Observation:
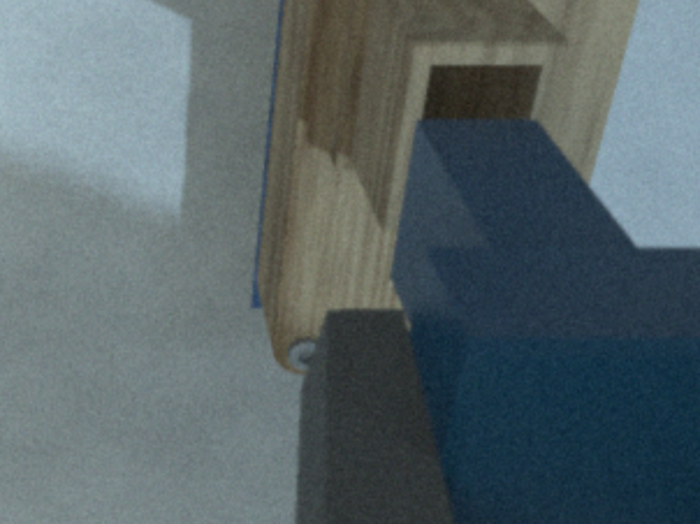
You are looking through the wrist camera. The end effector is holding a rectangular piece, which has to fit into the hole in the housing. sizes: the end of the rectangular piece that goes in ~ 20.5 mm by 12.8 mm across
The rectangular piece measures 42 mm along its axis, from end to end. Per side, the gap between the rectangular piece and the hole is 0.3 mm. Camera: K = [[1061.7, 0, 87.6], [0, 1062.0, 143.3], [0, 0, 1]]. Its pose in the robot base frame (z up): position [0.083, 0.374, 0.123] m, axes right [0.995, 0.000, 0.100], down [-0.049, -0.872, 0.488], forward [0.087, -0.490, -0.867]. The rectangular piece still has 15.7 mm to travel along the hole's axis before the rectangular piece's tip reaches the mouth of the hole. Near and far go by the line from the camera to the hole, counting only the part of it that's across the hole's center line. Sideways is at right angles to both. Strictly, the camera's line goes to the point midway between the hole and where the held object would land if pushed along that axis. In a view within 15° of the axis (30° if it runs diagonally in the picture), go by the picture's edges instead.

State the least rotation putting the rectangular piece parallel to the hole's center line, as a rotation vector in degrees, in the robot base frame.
[0, 0, 0]
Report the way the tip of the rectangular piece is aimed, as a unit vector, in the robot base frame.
[0.10, 0.00, -0.99]
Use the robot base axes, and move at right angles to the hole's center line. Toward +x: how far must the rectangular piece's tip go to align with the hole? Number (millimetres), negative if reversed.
6.4
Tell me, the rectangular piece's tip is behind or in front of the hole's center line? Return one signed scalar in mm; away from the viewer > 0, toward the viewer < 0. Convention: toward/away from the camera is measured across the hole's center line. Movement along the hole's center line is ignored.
-4.6
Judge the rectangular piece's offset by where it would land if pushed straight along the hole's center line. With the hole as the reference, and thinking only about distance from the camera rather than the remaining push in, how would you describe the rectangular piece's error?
Closer to the camera than the target
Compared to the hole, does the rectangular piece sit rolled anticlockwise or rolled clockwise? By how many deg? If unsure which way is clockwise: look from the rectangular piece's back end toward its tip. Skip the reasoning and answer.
0°
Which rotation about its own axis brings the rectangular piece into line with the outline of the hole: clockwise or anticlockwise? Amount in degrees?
0°
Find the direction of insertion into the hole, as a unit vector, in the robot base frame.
[0.10, 0.00, -1.00]
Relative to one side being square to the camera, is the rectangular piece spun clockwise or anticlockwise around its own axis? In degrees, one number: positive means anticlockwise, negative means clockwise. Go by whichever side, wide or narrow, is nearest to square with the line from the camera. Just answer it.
-33
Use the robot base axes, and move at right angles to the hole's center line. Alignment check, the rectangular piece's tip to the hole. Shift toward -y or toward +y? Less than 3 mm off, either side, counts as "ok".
ok
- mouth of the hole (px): [471, 141]
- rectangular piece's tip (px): [460, 201]
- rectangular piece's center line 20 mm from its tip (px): [524, 314]
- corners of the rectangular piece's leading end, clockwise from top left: [416, 119], [537, 119], [500, 276], [389, 276]
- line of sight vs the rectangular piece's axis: 37°
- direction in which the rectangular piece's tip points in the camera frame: [0.00, -0.49, 0.87]
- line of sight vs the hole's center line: 35°
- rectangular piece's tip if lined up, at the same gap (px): [516, 210]
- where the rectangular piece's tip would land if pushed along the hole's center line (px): [421, 133]
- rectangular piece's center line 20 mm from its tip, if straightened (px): [525, 315]
